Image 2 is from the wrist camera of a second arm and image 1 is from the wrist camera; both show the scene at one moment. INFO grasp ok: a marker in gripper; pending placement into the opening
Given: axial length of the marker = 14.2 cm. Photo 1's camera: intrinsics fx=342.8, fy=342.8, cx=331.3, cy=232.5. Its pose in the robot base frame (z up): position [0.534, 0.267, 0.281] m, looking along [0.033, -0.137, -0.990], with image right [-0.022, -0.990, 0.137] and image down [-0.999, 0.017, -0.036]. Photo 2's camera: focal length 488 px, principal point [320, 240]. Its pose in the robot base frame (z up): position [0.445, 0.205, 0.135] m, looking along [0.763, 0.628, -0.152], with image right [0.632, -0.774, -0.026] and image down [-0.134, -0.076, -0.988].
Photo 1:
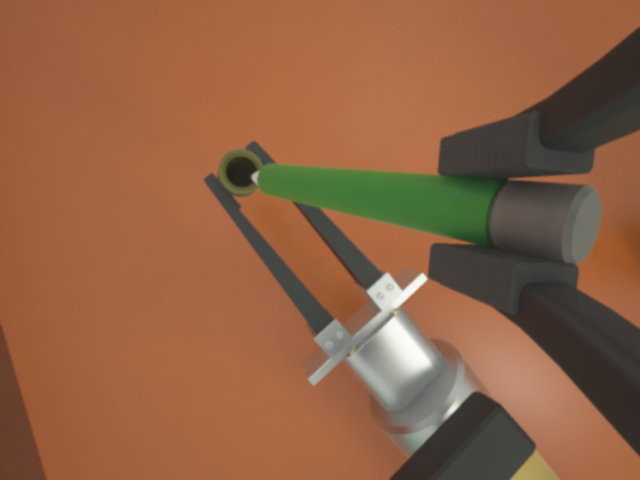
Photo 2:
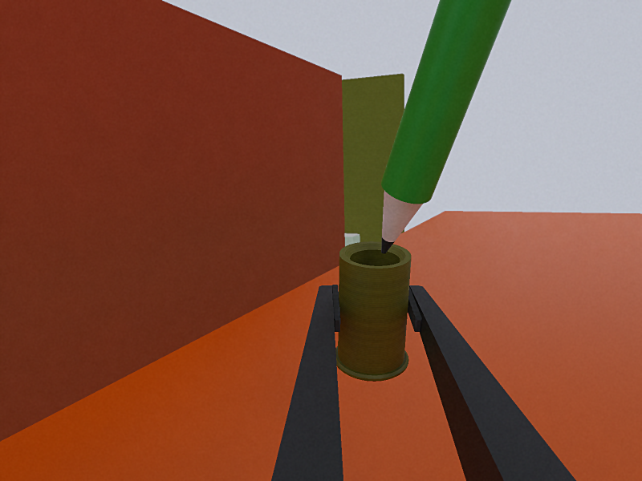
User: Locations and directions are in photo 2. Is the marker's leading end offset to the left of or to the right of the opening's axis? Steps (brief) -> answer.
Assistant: Leading end at [383, 252], opening at [375, 254]
Gap along the axis ≈ 2.5 mm
Pushed straight in, it lands at [383, 259]
Its miss has a component of 8.4 px right
Scale that way ≈ 3.29 px/mm
Offset = 8.4 / 3.29 = 2.6 mm
Final answer: Right
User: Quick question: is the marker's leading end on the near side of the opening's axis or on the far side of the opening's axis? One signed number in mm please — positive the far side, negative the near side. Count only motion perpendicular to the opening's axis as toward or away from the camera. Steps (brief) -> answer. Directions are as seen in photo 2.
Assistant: Leading end at [383, 252], opening at [375, 254]
Gap along the axis ≈ 2.5 mm
Pushed straight in, it lands at [383, 259]
Its miss has a component of 5.5 px to the near side
Scale that way ≈ 1.24 px/mm
Offset = 5.5 / 1.24 = 4.4 mm
Final answer: -4.4
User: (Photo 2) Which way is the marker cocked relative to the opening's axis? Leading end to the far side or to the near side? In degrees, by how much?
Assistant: Far side, 16°
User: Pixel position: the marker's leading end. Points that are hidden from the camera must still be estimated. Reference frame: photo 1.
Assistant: [251, 176]
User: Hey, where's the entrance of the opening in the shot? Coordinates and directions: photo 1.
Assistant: [241, 171]
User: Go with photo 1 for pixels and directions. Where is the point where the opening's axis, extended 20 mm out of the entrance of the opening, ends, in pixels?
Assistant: [243, 168]
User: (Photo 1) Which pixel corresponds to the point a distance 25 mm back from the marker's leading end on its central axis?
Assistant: [274, 180]
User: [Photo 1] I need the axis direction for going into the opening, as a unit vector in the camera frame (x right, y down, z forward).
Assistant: [-0.28, -0.10, 0.95]
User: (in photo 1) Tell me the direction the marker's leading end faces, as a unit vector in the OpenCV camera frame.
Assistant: [-0.59, -0.19, 0.79]
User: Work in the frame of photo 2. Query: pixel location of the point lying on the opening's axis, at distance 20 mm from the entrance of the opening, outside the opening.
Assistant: [377, 191]
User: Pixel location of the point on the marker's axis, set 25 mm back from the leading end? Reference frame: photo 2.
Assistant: [409, 181]
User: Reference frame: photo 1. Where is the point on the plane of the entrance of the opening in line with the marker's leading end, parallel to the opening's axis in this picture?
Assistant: [251, 177]
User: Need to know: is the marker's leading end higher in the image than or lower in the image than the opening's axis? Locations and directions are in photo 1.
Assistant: Lower
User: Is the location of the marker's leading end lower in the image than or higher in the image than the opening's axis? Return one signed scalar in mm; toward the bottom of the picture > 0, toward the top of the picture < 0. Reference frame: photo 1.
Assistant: 2.5
